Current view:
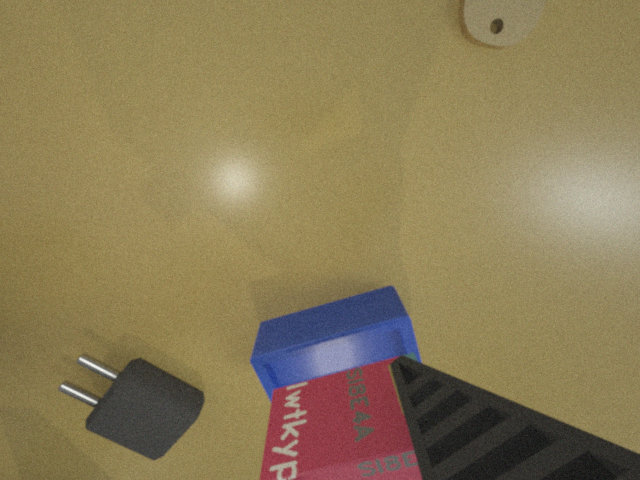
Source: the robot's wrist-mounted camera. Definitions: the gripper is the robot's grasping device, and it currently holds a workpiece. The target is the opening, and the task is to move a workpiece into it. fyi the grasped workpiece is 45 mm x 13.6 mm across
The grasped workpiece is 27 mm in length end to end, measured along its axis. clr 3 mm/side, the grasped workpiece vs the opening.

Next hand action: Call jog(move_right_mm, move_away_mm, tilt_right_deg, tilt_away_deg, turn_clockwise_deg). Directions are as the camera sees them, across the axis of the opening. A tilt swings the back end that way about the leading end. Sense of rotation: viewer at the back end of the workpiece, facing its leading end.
jog(-2.6, 6.3, 0, 0, 1)
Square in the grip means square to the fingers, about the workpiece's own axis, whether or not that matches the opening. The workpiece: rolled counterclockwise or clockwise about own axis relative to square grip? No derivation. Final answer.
clockwise
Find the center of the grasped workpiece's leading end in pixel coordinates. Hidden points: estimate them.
[347, 385]
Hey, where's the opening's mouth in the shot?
[338, 367]
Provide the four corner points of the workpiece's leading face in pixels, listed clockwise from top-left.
[275, 389], [412, 352], [420, 382], [289, 416]
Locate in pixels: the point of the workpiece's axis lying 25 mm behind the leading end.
[359, 473]
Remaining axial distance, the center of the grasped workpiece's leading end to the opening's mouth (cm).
1.43 cm
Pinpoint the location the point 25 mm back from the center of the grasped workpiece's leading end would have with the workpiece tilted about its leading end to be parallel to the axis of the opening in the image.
[359, 473]
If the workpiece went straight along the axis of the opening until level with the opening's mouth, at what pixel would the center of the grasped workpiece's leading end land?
[343, 353]
